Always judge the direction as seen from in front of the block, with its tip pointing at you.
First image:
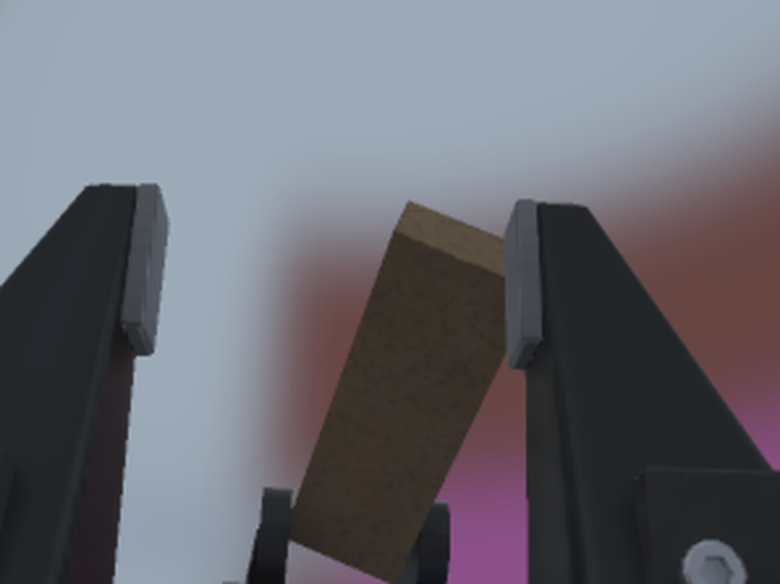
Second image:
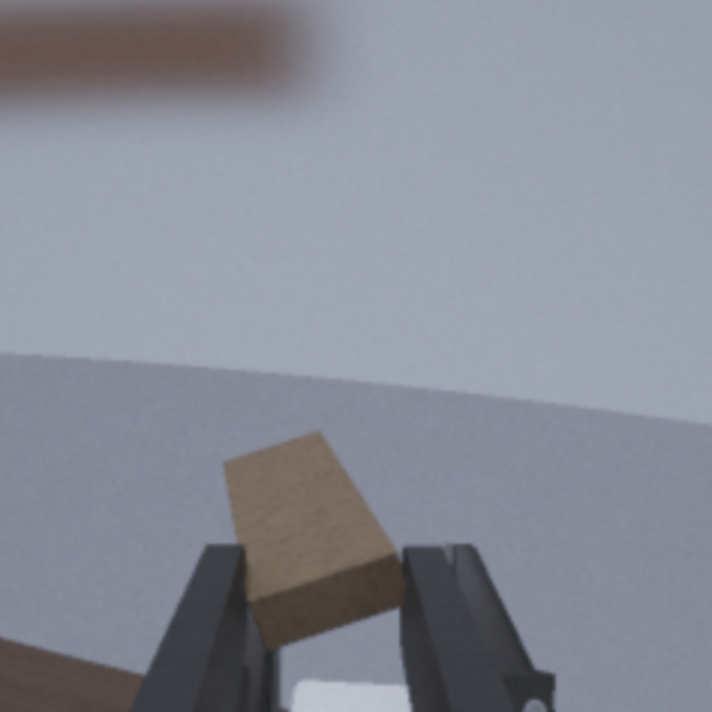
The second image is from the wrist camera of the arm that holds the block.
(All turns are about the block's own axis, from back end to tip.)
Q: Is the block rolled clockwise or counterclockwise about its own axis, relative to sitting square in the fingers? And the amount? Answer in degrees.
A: 17 deg clockwise

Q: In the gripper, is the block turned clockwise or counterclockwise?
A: clockwise
